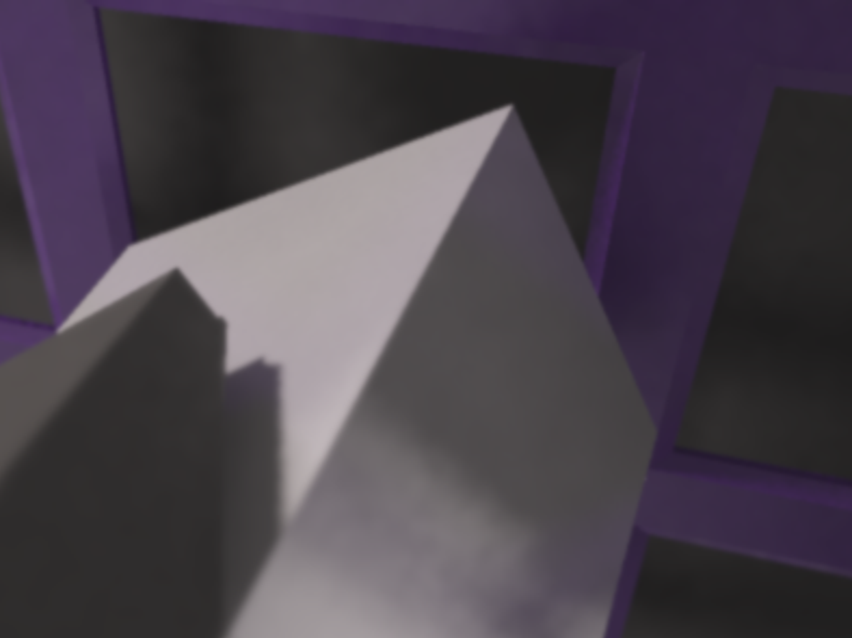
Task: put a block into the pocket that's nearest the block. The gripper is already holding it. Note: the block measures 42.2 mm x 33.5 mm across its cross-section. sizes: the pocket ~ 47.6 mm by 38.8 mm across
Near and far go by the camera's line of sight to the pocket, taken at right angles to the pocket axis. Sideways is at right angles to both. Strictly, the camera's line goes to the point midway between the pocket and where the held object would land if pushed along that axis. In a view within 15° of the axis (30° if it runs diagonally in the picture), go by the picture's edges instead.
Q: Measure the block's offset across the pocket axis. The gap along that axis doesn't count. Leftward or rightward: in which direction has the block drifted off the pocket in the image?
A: Rightward
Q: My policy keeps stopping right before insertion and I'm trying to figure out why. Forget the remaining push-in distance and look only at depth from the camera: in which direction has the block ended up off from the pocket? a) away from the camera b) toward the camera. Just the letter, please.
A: a
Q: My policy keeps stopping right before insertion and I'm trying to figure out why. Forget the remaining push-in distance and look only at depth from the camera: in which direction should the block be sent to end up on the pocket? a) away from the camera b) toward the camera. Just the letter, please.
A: b
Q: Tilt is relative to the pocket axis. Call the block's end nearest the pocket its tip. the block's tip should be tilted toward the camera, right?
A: no
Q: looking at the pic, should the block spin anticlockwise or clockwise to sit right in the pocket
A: clockwise
